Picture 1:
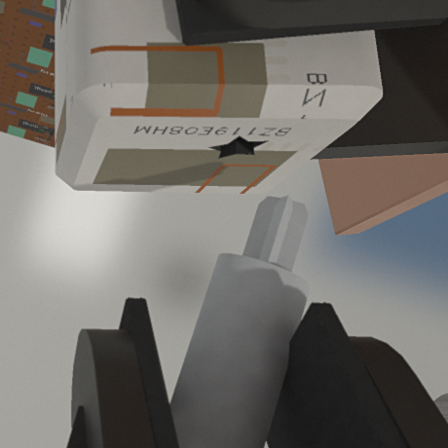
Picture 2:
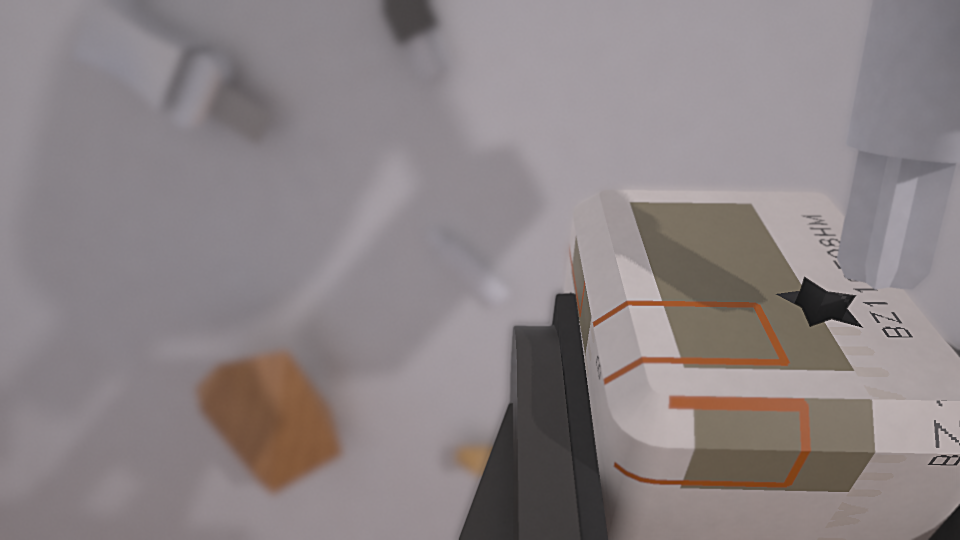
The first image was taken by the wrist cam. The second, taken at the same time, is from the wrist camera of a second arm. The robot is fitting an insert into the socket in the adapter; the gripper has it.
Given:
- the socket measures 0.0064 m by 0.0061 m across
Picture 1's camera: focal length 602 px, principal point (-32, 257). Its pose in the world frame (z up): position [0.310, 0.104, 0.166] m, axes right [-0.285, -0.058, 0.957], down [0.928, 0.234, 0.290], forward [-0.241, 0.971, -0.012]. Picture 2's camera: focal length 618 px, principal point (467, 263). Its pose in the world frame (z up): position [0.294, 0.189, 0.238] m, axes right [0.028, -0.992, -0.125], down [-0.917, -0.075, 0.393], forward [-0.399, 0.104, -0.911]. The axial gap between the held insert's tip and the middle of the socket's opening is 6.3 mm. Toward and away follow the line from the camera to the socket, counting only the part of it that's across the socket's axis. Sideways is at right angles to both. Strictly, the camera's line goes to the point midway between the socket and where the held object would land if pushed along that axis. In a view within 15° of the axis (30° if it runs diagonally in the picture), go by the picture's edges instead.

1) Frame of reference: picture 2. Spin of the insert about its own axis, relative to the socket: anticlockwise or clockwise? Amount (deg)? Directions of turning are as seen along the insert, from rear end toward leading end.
Clockwise, 2°

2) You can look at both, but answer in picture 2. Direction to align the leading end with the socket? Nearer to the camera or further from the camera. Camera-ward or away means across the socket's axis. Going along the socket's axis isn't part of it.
Further

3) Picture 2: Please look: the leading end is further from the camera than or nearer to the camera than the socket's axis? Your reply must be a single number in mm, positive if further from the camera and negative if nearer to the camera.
-4.2

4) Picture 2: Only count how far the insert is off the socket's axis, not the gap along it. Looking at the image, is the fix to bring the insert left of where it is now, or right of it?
The fix is to bring it left.

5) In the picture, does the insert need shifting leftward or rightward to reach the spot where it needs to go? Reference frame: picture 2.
It needs shifting leftward.

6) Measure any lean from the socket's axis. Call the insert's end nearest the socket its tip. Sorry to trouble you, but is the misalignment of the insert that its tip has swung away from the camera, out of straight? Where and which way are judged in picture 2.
No

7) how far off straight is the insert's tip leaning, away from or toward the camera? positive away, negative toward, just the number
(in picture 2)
-16°

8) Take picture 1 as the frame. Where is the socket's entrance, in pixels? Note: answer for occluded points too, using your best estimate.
(237, 147)

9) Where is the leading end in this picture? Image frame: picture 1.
(285, 202)

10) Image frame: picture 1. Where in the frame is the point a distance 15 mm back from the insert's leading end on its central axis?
(246, 325)

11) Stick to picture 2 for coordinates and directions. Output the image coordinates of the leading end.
(879, 281)

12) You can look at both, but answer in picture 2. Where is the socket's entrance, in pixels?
(821, 303)

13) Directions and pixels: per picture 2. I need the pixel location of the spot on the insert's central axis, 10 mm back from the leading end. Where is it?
(913, 127)

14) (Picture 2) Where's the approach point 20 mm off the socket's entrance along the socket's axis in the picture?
(939, 48)

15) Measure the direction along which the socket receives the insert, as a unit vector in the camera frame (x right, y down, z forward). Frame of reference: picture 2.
[0.00, 0.79, 0.62]

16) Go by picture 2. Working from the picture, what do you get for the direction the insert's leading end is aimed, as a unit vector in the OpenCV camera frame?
[0.00, 0.95, 0.30]

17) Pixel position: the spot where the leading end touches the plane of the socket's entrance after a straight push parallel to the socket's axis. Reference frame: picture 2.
(844, 349)

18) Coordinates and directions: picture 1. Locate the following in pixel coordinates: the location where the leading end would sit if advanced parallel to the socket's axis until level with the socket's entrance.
(280, 150)

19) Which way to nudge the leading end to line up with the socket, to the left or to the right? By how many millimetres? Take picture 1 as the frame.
Left, 4.4 mm

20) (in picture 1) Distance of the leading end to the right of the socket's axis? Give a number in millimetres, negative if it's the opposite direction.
4.4
